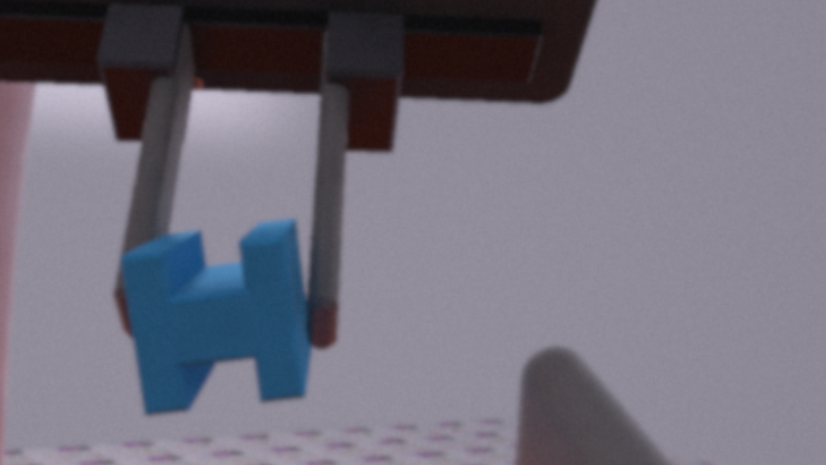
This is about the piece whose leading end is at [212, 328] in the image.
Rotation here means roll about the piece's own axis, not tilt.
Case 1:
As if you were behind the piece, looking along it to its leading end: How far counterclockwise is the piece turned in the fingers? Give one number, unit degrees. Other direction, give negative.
-10

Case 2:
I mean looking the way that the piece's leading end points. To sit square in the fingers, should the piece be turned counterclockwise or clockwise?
Counterclockwise

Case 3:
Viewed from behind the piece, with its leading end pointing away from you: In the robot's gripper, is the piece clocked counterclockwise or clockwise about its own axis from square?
Clockwise
